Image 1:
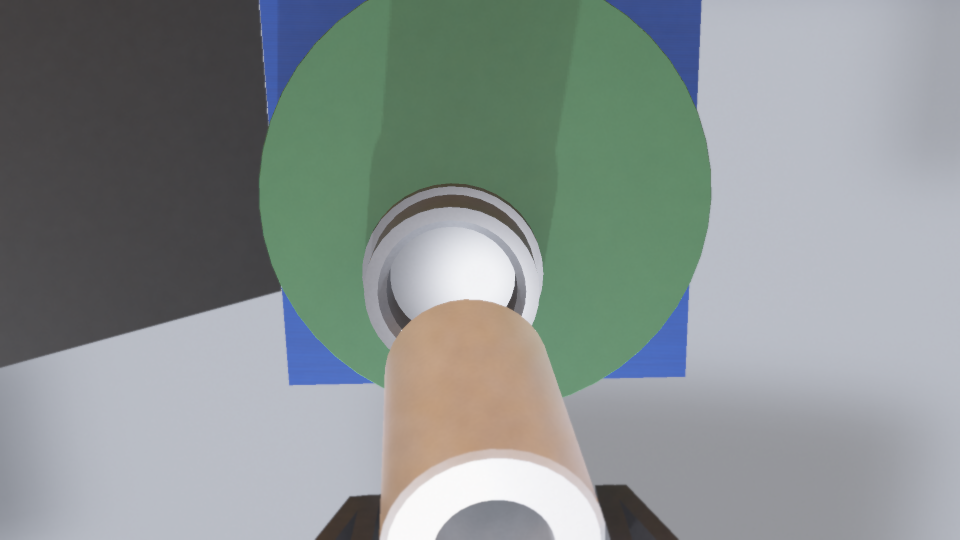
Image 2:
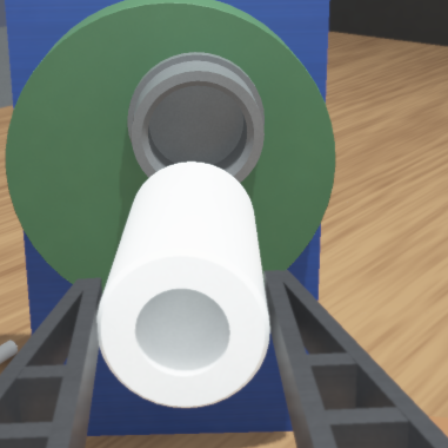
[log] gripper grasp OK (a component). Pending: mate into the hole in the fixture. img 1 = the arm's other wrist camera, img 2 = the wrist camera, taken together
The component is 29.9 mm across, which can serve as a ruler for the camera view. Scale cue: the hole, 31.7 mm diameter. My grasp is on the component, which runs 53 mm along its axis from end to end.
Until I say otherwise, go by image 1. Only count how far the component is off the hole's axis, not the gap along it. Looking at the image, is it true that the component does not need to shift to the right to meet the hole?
Yes

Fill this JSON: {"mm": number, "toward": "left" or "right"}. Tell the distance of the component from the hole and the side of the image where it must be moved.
{"mm": 3.6, "toward": "left"}

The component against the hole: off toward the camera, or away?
toward the camera

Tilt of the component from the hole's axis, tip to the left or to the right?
Left

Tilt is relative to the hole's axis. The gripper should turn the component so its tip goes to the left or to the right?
So the tip goes to the right.

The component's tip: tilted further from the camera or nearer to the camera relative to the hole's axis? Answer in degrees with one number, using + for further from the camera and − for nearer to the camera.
-4

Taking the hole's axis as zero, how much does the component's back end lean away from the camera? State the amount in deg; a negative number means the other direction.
+4
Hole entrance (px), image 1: [451, 292]
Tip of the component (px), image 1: [467, 376]
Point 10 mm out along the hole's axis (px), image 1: [451, 305]
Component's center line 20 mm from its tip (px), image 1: [475, 430]
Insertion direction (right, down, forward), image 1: [-0.01, -0.28, 0.96]
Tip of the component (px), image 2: [192, 222]
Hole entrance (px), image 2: [197, 135]
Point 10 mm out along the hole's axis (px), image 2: [199, 145]
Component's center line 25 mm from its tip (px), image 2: [188, 265]
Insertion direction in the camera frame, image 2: [-0.01, -0.27, 0.96]
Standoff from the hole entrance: 59.1 mm
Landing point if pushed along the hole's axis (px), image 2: [186, 143]
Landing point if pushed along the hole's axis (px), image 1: [467, 282]

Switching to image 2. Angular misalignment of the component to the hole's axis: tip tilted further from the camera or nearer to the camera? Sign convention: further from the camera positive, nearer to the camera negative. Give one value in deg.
+4
